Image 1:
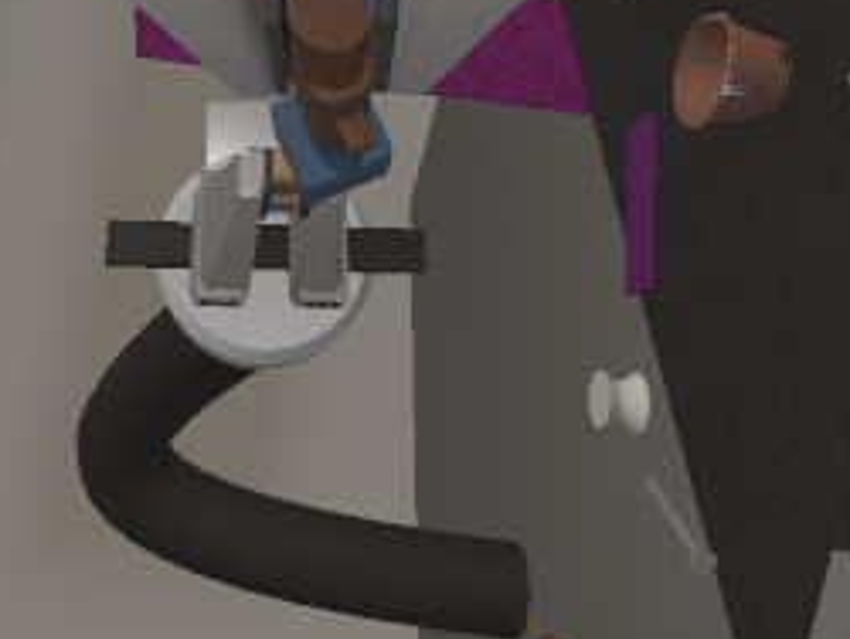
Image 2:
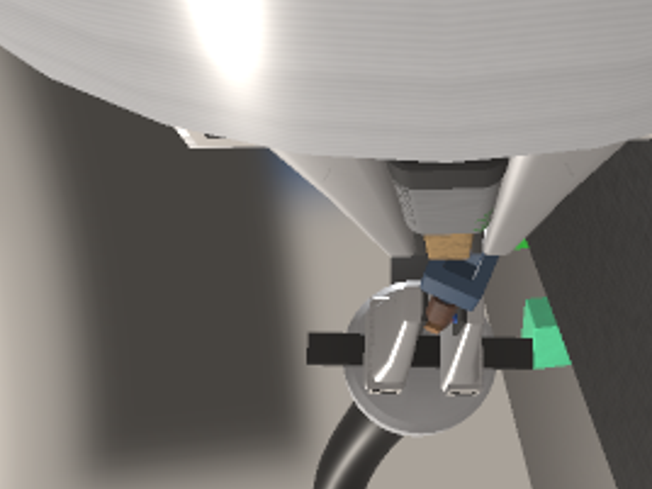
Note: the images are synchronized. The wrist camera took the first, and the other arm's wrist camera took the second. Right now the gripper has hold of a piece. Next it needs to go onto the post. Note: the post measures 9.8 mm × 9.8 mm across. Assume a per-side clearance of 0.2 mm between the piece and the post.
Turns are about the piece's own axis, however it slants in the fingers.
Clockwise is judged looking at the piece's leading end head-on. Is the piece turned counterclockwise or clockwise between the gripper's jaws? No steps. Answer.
Clockwise
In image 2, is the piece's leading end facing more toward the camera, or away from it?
Toward
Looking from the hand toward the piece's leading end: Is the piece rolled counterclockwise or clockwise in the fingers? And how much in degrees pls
22.9 degrees counterclockwise
